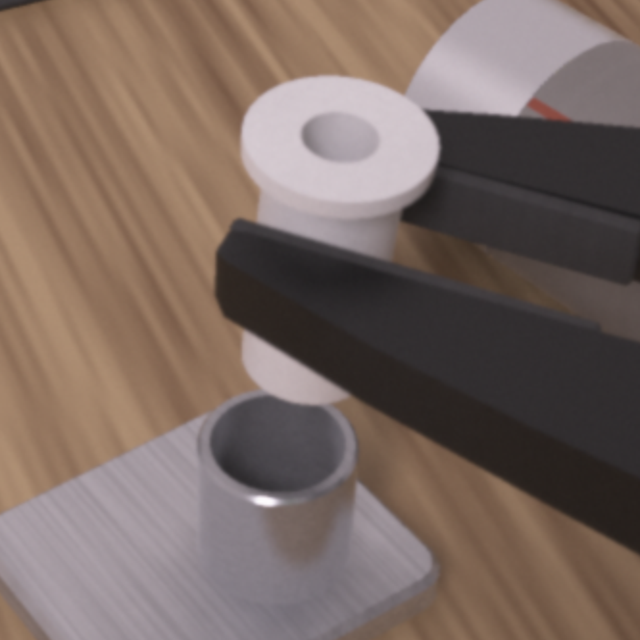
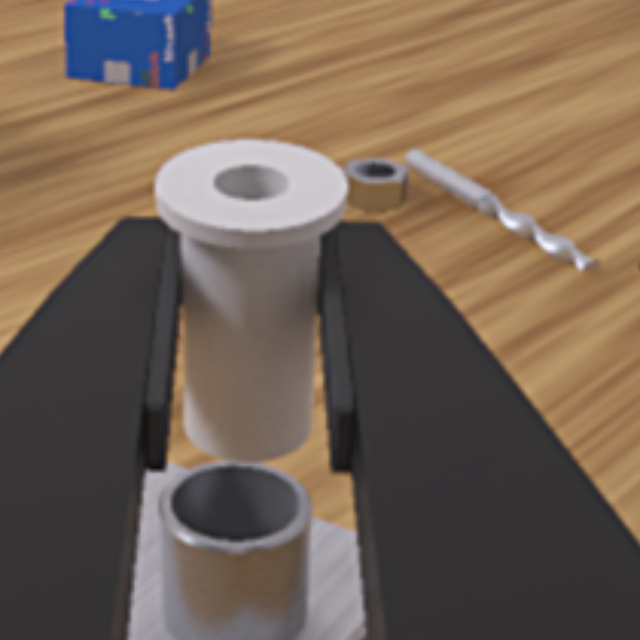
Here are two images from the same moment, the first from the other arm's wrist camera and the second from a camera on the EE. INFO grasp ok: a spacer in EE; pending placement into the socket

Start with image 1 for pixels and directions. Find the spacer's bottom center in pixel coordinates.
[307, 356]
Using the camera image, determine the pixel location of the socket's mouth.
[277, 442]
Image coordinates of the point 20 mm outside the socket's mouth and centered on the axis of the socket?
[282, 306]
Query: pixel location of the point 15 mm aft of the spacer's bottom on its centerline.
[323, 251]
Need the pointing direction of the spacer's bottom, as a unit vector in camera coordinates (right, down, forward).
[-0.03, 0.70, 0.71]
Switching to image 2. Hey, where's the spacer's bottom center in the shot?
[248, 422]
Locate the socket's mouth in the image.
[235, 502]
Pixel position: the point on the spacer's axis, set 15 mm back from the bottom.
[249, 308]
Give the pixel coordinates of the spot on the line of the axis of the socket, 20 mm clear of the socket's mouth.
[237, 354]
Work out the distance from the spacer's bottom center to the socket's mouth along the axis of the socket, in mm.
12.8
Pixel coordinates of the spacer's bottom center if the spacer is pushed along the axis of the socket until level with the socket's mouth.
[246, 515]
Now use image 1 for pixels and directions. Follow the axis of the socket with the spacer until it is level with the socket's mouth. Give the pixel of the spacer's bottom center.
[303, 441]
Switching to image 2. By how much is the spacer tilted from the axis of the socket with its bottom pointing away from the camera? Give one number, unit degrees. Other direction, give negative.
4
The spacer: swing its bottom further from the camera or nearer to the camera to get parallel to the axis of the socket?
Nearer
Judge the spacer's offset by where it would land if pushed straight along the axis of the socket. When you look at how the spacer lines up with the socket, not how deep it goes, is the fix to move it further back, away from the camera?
Yes
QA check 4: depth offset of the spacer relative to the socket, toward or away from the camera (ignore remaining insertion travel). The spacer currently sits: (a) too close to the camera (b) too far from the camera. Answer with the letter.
a
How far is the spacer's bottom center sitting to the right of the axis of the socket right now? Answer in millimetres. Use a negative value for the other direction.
1.3
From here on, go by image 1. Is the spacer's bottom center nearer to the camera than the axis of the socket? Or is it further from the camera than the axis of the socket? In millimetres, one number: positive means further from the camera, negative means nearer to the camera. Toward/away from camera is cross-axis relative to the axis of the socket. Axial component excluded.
0.4
